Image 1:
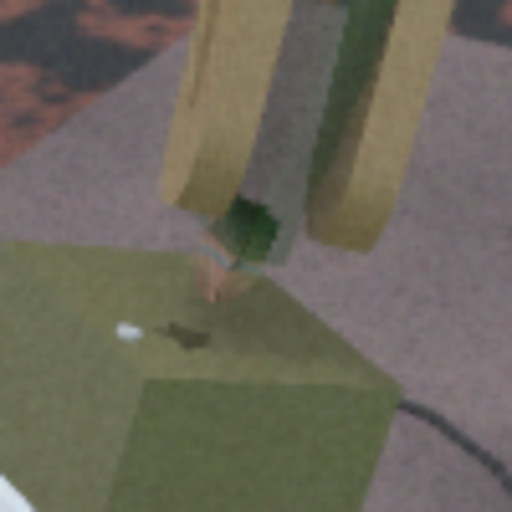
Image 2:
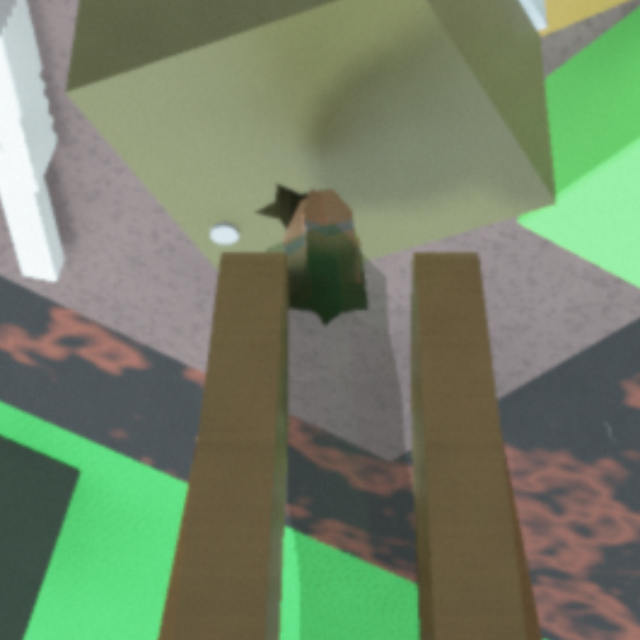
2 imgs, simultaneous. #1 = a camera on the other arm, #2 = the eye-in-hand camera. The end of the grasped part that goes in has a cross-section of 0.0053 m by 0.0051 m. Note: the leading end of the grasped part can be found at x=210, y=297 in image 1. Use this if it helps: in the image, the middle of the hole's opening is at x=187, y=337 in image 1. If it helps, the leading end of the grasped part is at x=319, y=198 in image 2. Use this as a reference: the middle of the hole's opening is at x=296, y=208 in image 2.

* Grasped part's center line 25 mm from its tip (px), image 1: x=333, y=22
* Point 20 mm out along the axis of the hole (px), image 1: x=261, y=106
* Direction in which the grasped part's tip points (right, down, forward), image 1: [-0.38, 0.88, 0.29]
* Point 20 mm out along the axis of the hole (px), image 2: x=290, y=461
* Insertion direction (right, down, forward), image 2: [0.00, -0.66, 0.75]
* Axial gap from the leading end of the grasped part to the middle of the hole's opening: 2.3 mm
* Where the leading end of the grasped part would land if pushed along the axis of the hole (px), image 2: x=319, y=171
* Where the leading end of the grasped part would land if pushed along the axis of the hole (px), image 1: x=202, y=323
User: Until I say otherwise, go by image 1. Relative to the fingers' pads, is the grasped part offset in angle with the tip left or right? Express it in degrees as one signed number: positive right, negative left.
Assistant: -5.9
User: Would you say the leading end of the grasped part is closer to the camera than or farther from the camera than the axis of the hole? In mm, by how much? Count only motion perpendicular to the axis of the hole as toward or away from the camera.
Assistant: Farther, 4.3 mm
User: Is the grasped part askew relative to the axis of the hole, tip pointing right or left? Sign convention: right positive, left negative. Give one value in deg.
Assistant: -6.1
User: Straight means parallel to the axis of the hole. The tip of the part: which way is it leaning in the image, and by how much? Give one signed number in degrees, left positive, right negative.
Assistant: 6.1°
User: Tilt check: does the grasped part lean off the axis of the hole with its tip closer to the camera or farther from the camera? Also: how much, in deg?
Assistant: Farther, 0.2°
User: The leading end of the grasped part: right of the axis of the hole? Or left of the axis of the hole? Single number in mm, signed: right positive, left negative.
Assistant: 0.8
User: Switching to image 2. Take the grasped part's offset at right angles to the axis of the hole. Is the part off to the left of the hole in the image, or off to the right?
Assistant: It's off to the right.
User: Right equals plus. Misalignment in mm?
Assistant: 1.6 mm
